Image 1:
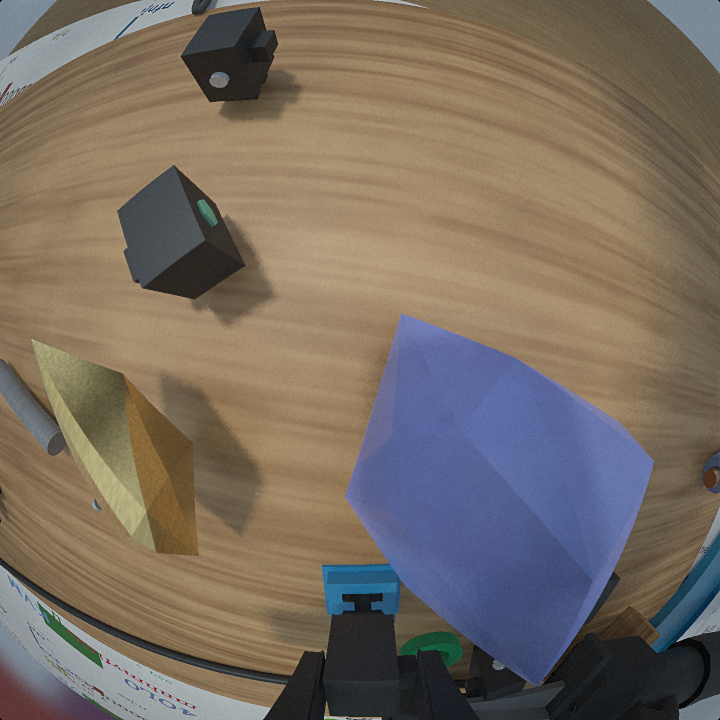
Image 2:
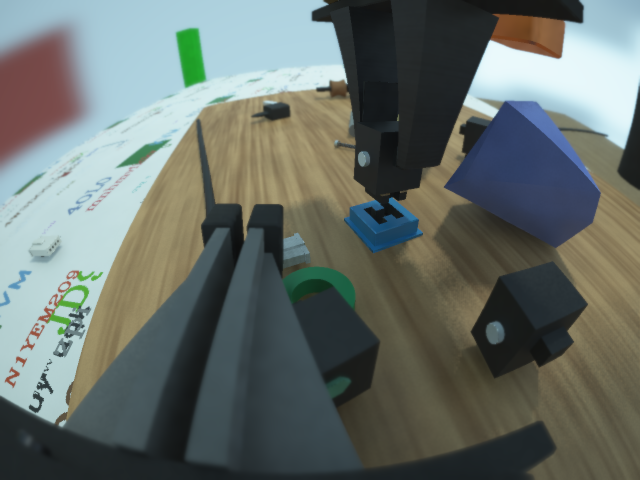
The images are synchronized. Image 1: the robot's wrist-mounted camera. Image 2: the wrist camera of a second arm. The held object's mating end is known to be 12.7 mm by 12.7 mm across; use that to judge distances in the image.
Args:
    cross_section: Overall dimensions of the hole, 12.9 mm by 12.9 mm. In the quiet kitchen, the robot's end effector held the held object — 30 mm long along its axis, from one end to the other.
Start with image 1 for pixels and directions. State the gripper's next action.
Tilt the held object's rear end 2.2 degrees to the right and 4.8 degrees further from the camera, pivoting on its tip. Then slide it straight in.
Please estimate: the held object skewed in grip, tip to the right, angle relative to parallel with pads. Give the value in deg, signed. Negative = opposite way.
0.0
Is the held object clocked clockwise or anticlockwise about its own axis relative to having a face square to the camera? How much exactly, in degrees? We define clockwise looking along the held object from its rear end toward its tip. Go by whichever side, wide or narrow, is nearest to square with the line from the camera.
1.6 degrees anticlockwise
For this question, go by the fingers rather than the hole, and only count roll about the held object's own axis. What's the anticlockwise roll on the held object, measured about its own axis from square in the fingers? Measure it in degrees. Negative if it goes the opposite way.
0.0
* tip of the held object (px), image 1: [363, 624]
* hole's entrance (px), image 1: [362, 606]
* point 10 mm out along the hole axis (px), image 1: [363, 627]
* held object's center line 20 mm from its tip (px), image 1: [362, 672]
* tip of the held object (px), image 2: [385, 195]
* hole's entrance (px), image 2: [383, 212]
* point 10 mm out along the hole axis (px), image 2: [385, 192]
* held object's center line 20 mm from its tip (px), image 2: [390, 150]
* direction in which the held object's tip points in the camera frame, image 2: [-0.01, 0.82, 0.57]
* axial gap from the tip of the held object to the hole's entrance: 8.5 mm
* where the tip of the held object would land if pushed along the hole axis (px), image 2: [383, 212]
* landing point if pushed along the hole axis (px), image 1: [362, 606]
